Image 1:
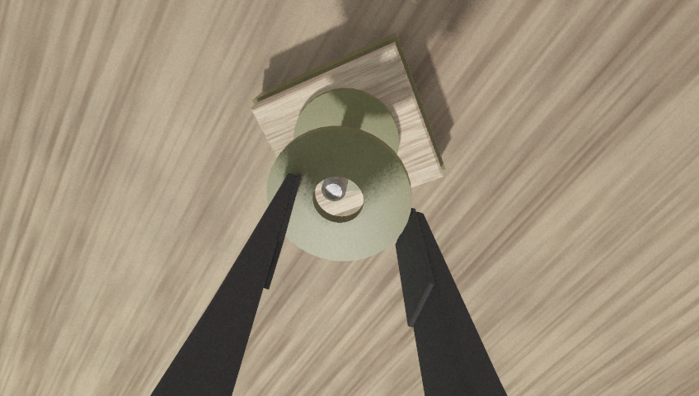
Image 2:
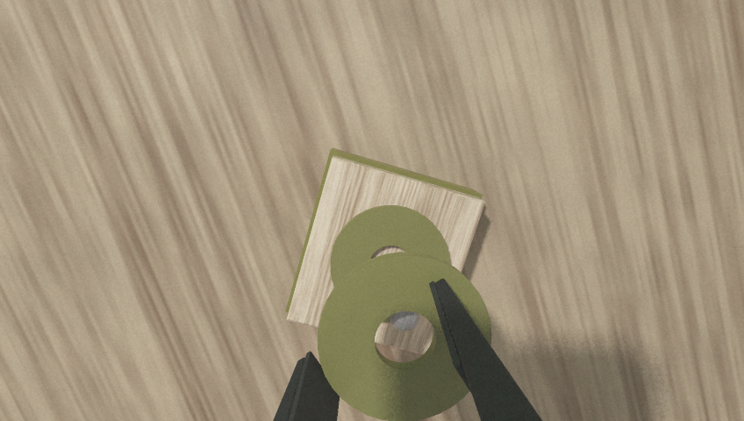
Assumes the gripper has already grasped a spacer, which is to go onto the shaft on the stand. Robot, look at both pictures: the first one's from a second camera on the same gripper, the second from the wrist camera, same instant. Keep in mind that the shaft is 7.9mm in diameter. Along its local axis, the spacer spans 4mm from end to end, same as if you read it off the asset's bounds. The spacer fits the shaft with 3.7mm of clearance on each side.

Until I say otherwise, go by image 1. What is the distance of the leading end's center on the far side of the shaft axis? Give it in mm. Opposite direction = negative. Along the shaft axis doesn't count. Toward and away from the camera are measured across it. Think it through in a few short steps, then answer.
Image 1: leading end at [339, 194], shaft at [333, 191]
Image 2: leading end at [403, 334], shaft at [405, 319]
Let g be the gap along the axis, d the offset away from image 1's camera, and s the offset to the right in image 1
s ≈ 2.1 mm
In image 1 it looks 0.3 mm out along the axis: 0.43 g + 0.9 d - 0.02 s = 0.3
In image 2 it looks 3.5 mm out along the axis: 0.41 g - 0.84 d + 0.34 s = 3.5
Solving: g = 3.8 mm, d = -1.4 mm
Answer: -1.4
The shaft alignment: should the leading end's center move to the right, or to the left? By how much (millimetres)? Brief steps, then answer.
Leading end at [339, 194], shaft at [333, 191]
Gap along the axis ≈ 3.7 mm
Pushed straight on, it lands at [340, 189]
Its miss has a component of 6.8 px to the right
Scale that way ≈ 3.2 px/mm
Offset = 6.8 / 3.2 = 2.1 mm
Answer: Left, 2.1 mm
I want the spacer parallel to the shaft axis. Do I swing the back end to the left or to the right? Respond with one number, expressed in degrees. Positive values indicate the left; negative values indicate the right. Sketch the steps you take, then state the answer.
Leading end at [339, 194]
10 mm back along its center line: [335, 209]
If it were straight, that would be at [336, 209]
The difference has a component of 1.3 px to the left
At about 3.52 px/mm, that's 1.3 / 3.52 = 0.4 mm
Its back end leans asin(0.4 / 10) = 2° that way, so its leading end points to the right
Answer: -2
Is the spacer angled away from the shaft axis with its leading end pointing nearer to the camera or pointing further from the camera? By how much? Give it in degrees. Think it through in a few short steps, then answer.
If it were straight, the spacer would be seen about 26° from end-on
It's seen about 27° from end-on
Its back end leans 27 - 26 = 1° further from the camera, so its leading end points nearer to the camera
Answer: Nearer, 1 degree
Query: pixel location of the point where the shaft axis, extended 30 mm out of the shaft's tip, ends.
[320, 241]
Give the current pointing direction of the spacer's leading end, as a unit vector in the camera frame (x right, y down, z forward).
[0.11, -0.44, 0.89]
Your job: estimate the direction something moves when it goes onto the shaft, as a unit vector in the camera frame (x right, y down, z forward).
[0.07, -0.43, 0.90]
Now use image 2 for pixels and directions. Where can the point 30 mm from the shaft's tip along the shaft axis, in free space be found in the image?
[422, 380]
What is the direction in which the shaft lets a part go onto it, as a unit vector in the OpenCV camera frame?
[-0.04, -0.18, 0.98]
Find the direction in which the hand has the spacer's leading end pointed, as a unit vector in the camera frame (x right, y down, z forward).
[-0.06, -0.14, 0.99]
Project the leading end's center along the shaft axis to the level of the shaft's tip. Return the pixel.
[401, 328]
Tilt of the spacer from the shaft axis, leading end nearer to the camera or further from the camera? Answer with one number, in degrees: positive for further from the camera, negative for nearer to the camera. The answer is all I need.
+2
